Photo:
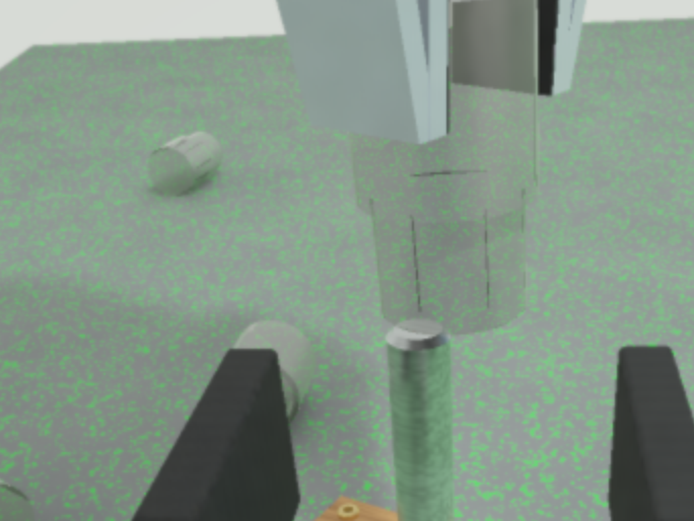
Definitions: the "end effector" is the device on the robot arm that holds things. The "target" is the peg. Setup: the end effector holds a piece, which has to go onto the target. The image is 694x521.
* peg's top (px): (418, 328)
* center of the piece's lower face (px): (454, 306)
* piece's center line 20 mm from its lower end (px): (444, 154)
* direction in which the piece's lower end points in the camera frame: [0.05, 0.85, 0.52]
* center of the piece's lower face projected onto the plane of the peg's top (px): (454, 340)
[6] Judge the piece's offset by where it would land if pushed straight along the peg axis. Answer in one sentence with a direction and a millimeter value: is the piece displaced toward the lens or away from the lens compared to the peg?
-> It is displaced 4.0 mm toward the lens.
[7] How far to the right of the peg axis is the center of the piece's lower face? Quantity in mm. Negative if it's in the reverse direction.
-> 5.1
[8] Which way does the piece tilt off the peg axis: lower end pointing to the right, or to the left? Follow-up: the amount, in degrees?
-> right, 2 degrees
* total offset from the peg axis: 6.5 mm
